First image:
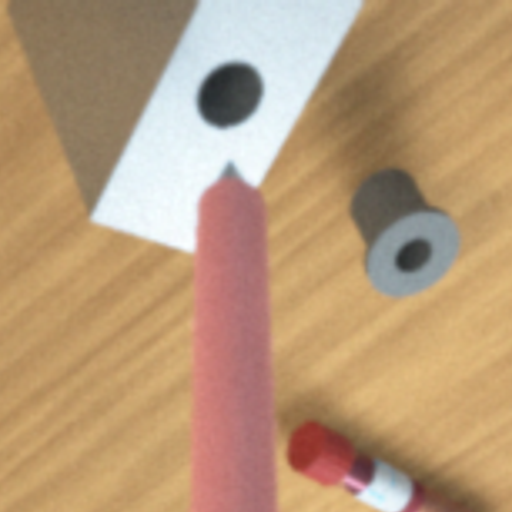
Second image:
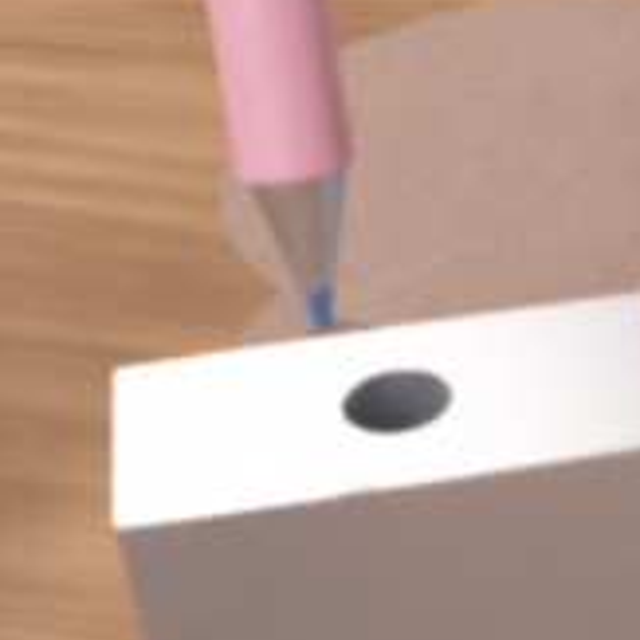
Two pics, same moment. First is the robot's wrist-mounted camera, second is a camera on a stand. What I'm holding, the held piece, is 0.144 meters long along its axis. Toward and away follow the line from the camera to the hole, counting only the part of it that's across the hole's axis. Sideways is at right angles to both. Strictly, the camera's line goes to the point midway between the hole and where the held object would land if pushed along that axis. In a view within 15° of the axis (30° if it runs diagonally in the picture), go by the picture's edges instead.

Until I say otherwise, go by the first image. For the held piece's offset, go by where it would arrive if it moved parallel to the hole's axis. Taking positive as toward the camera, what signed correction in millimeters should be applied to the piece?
+2.9 mm

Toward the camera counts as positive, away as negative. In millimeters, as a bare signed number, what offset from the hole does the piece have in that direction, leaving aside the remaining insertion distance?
-2.9

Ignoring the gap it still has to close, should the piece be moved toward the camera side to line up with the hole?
Yes

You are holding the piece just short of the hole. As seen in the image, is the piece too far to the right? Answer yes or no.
No

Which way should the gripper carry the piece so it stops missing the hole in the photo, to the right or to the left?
It should carry it to the right.

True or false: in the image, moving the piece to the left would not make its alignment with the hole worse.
False

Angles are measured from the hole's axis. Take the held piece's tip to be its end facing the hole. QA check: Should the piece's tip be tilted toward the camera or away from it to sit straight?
The tip should be tilted 16° toward the camera.

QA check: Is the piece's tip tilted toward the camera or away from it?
The tip is tilted 16° away from the camera.

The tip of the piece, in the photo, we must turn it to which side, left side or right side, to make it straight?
left

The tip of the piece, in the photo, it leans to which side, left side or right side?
right
